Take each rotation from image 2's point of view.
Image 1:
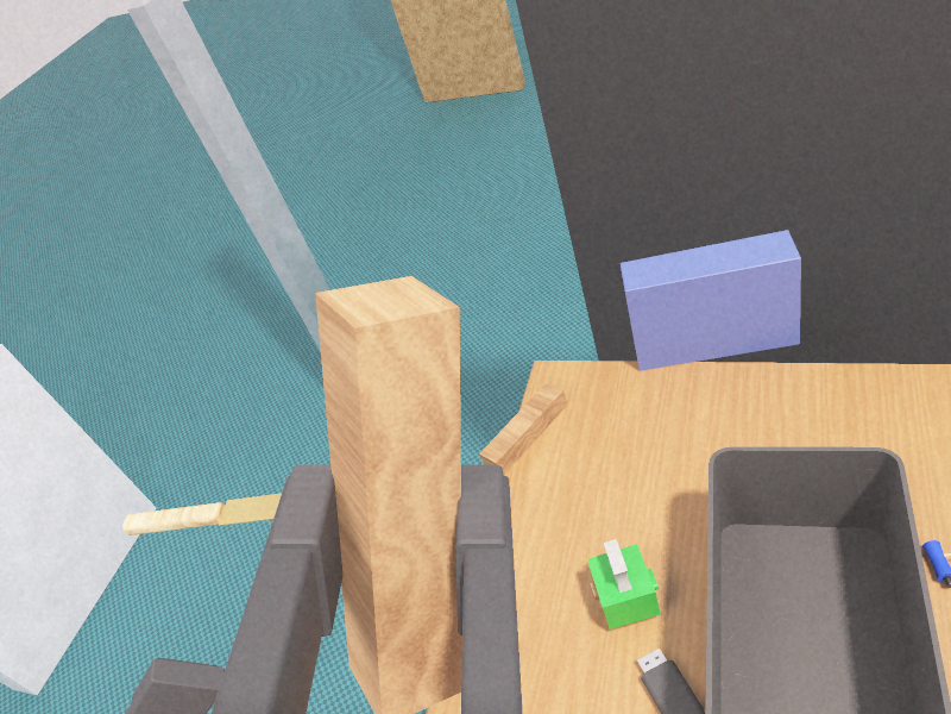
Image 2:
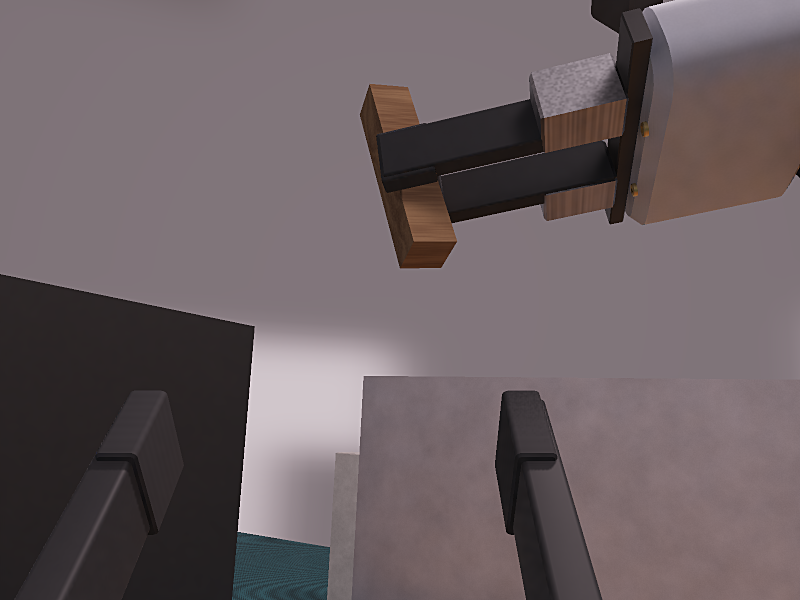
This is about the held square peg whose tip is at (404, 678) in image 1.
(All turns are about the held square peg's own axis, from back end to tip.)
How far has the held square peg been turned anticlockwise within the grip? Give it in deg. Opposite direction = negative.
-30
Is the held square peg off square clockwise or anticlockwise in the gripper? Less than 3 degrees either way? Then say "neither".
Clockwise
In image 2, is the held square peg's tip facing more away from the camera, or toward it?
Toward
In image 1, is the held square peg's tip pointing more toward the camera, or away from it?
Away
